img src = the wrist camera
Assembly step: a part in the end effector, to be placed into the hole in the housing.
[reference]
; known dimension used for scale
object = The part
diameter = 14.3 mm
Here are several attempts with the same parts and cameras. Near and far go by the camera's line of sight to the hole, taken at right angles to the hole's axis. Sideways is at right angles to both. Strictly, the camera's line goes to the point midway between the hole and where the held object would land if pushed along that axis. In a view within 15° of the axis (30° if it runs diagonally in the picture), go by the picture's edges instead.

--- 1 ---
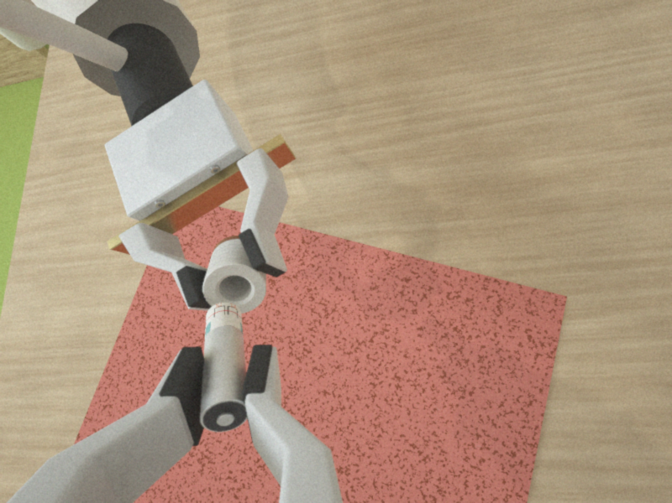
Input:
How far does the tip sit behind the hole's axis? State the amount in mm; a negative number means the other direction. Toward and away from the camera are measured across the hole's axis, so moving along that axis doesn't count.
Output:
3

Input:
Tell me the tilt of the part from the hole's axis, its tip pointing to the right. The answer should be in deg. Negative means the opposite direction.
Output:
-6

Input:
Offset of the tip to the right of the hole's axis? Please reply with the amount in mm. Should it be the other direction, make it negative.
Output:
-3

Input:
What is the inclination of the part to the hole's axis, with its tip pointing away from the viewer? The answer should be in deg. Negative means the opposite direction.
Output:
2

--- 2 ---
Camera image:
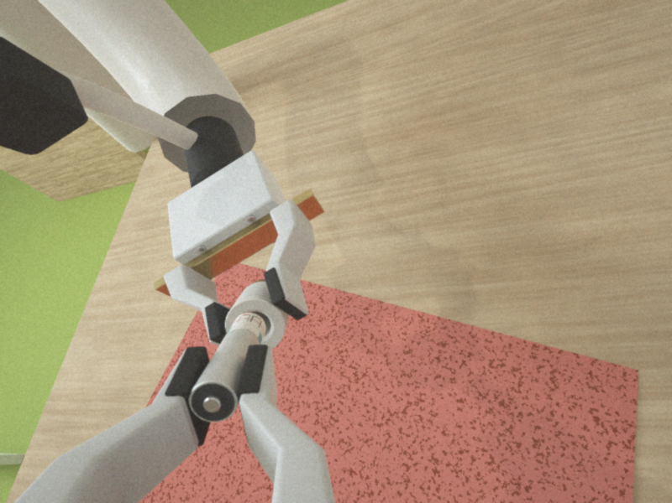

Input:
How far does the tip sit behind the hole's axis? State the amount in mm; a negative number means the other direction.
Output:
-4

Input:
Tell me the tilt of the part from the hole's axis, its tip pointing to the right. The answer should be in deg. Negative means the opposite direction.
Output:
0

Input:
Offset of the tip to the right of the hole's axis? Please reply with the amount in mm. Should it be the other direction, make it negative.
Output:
-2

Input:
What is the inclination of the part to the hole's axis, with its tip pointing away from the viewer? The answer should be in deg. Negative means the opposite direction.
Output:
0

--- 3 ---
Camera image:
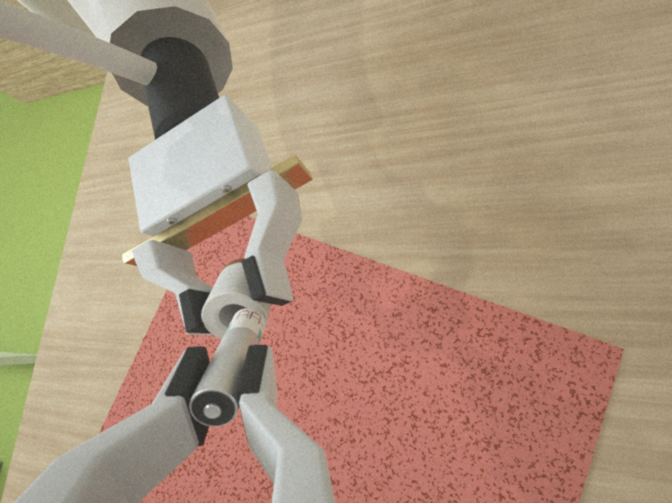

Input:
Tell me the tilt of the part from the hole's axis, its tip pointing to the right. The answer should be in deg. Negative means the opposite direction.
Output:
4

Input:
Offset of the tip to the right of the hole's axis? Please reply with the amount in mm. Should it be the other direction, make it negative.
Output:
7

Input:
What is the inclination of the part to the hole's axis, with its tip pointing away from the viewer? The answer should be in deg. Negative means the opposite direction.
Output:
9

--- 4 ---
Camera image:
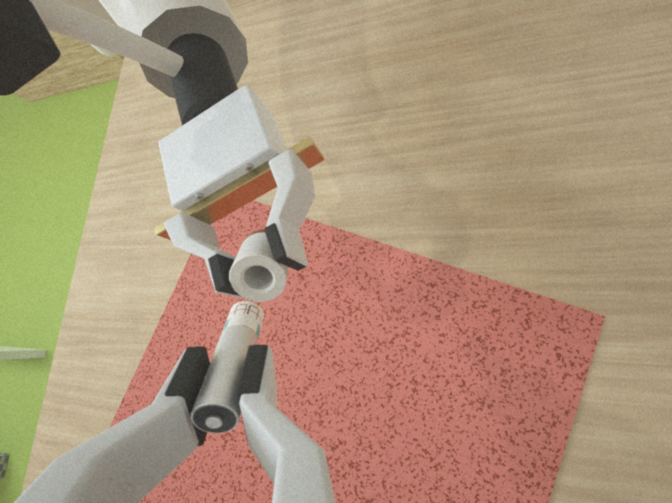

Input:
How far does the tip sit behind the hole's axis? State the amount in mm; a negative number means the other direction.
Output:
0

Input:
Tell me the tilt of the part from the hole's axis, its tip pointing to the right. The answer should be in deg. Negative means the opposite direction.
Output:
0

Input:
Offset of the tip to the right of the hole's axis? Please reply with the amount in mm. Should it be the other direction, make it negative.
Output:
0

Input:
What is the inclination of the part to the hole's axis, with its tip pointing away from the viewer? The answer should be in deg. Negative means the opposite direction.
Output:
0
